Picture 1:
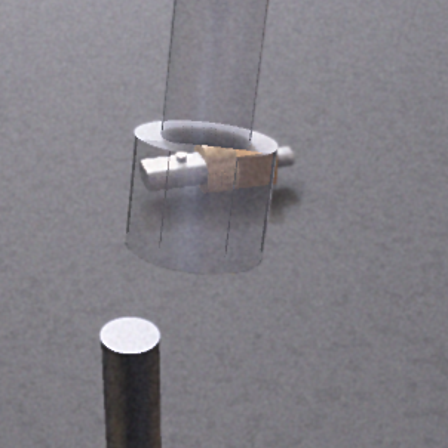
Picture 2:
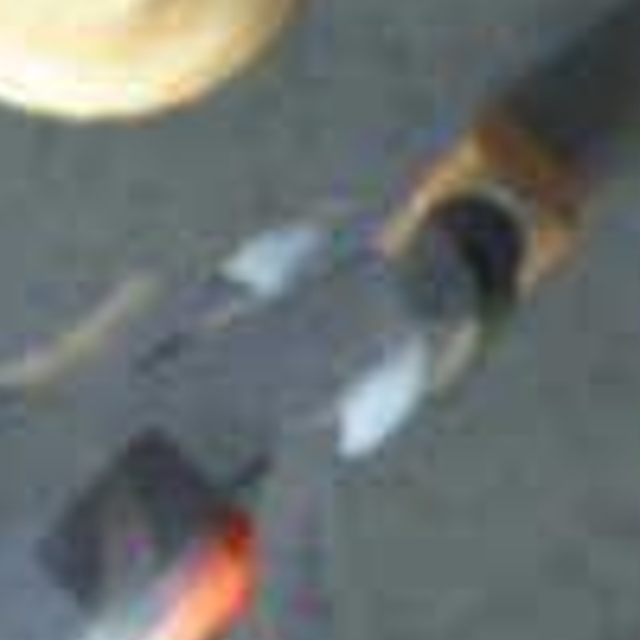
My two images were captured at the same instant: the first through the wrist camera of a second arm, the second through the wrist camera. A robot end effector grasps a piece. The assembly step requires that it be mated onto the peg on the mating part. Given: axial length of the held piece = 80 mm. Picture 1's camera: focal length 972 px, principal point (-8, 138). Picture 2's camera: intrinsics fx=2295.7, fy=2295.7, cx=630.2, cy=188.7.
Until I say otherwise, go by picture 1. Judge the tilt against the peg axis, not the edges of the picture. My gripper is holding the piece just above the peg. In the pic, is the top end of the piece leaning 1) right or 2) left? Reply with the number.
1
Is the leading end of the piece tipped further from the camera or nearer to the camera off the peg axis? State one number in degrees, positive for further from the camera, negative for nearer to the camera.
-11
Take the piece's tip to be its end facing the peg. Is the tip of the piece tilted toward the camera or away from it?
toward
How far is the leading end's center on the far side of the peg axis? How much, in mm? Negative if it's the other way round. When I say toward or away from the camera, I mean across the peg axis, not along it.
-3.3
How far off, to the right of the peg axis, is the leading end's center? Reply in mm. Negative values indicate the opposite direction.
8.1
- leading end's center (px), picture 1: (192, 249)
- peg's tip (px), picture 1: (129, 335)
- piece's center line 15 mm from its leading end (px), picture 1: (205, 131)
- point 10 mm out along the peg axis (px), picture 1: (127, 272)
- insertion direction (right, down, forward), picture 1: [0.09, 0.90, 0.43]
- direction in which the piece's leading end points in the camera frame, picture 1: [-0.05, 0.96, 0.26]
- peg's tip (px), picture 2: (423, 363)
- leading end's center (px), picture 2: (375, 302)
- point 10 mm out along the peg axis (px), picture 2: (411, 391)
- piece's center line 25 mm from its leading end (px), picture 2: (252, 383)
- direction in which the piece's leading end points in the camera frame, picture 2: [0.22, -0.17, 0.96]
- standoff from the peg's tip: 15.7 mm
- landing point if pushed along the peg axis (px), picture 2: (396, 265)
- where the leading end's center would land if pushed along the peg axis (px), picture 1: (192, 351)
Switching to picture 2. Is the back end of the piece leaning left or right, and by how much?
Left, 13°
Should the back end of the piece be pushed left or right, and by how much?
Right, 13°
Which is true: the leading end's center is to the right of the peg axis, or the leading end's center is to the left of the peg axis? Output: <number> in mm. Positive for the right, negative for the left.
-2.2
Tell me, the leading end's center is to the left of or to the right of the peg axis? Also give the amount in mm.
2.2 mm left
